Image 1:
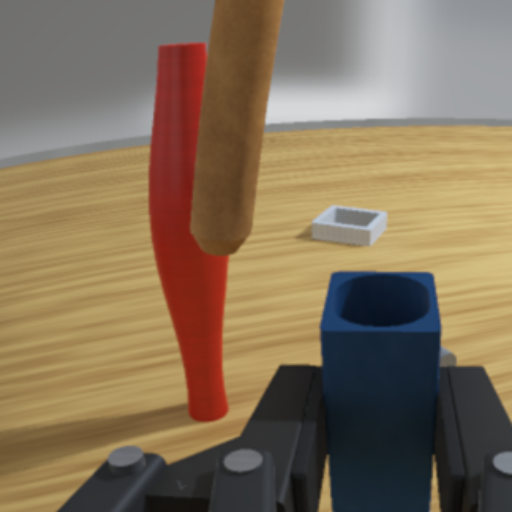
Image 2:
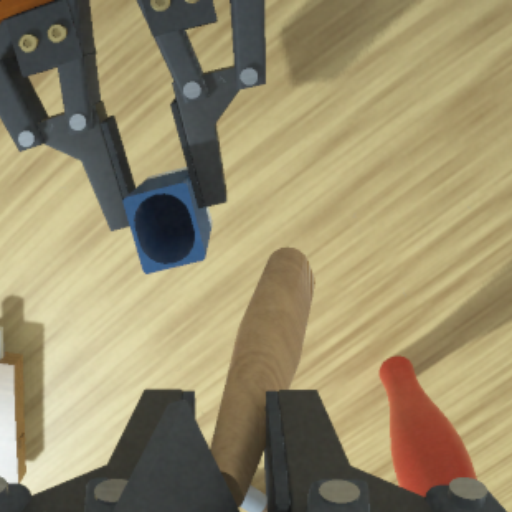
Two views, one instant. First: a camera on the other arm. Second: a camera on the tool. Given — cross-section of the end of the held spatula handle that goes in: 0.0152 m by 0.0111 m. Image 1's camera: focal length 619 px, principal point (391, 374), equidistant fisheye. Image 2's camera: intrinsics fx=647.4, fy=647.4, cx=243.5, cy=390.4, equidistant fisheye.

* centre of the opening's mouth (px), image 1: (381, 298)
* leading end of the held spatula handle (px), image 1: (220, 246)
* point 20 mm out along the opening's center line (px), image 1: (381, 172)
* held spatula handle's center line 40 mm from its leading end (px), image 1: (245, 28)
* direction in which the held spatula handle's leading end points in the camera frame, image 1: [-0.19, 0.84, 0.51]
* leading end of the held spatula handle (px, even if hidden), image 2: (292, 270)
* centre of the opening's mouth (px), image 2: (164, 229)
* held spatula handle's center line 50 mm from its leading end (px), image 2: (267, 351)
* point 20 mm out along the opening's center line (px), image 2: (155, 246)
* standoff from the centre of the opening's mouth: 2.1 mm
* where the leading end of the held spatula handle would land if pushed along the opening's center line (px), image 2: (291, 268)
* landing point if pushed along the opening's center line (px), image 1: (221, 257)
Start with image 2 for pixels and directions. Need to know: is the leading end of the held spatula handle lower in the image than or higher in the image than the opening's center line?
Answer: lower
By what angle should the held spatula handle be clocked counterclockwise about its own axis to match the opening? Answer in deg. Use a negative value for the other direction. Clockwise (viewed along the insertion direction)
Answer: -8
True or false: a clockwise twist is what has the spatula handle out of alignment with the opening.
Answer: False
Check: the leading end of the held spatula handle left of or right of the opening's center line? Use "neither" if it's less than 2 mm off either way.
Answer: right
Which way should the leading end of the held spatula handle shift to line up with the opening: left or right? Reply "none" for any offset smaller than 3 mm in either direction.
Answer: left
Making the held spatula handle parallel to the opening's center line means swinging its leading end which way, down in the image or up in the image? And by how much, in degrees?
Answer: down, 3°
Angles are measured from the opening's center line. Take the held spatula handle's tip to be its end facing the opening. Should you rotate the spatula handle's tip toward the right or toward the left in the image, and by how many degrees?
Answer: Toward the left, 10°
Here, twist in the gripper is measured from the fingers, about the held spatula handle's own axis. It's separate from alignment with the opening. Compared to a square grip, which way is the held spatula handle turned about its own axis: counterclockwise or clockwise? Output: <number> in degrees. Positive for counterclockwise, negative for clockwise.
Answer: +22
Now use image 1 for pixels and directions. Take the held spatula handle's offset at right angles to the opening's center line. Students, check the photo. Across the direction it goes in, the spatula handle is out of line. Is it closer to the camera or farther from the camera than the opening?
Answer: Farther
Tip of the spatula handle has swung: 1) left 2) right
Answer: 1
